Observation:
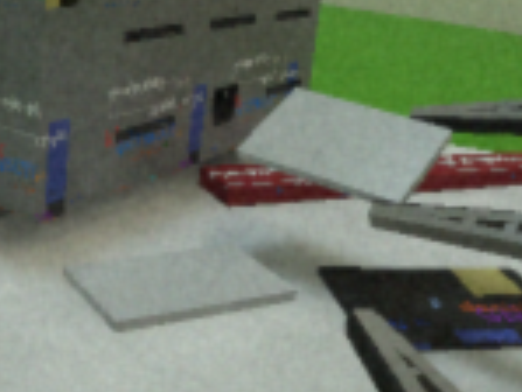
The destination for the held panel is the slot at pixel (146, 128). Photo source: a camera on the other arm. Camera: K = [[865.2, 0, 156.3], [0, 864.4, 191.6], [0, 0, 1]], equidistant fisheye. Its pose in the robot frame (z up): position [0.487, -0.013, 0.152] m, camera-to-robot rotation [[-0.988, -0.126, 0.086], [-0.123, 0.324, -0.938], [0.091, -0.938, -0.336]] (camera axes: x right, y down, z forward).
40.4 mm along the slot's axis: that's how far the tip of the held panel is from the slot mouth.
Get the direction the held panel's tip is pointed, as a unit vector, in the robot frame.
[0.82, -0.58, -0.01]
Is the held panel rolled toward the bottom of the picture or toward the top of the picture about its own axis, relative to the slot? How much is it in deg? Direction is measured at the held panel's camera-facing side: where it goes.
29.3 degrees down
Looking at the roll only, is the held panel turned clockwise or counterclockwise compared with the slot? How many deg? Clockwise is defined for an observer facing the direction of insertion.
29.3 degrees counterclockwise
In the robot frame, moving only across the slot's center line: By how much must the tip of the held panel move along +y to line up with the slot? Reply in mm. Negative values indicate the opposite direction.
+6.8
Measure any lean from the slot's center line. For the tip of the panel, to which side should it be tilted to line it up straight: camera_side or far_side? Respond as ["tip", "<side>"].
["tip", "camera_side"]
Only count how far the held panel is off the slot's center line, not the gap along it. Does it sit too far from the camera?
Yes.
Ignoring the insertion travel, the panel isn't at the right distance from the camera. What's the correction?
Bring it closer to the camera.
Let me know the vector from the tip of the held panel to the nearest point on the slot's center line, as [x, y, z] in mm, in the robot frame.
[3.5, 6.8, -10.5]
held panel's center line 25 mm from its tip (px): (335, 141)
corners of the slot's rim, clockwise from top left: (115, 131), (175, 114), (173, 125), (114, 143)
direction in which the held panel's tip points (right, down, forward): [-0.74, -0.28, 0.61]
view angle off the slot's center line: 57.7 degrees
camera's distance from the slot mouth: 28.9 cm
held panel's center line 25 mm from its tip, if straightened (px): (340, 140)
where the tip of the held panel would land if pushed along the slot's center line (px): (162, 94)
